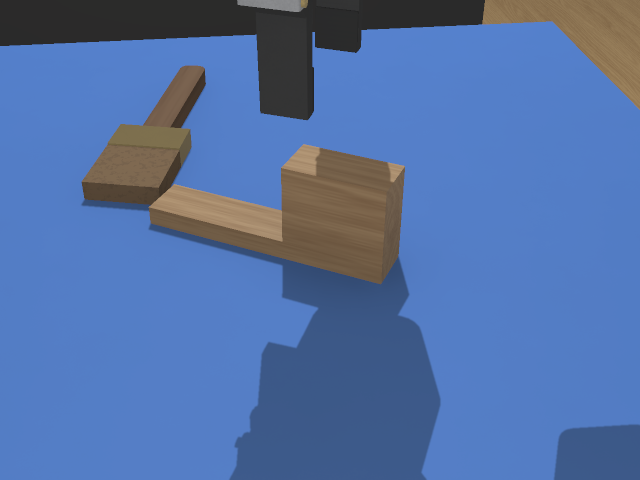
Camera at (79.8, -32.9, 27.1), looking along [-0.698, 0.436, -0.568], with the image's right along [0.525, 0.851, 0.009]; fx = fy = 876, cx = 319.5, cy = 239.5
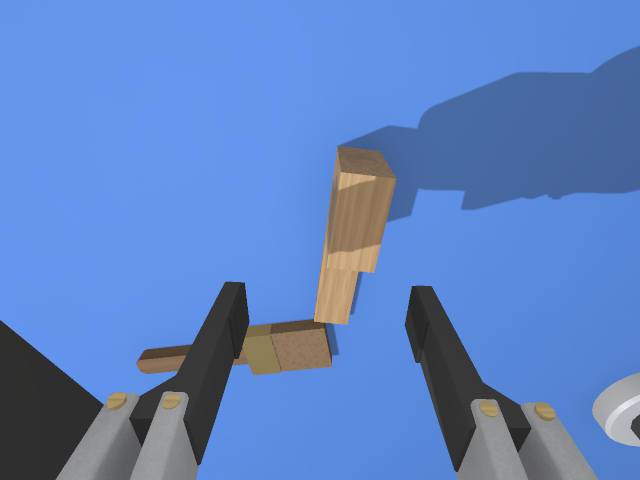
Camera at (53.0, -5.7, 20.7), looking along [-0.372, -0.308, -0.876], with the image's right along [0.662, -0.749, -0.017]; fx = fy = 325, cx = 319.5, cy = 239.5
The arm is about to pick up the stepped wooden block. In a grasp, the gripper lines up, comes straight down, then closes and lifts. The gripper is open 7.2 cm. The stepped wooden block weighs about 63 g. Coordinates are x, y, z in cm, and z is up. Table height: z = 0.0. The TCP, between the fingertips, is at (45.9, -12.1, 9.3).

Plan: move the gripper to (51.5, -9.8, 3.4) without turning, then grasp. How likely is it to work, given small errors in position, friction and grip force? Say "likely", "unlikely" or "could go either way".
could go either way

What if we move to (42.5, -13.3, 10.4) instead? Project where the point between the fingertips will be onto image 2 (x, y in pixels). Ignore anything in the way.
(297, 375)

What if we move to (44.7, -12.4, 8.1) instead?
(315, 306)
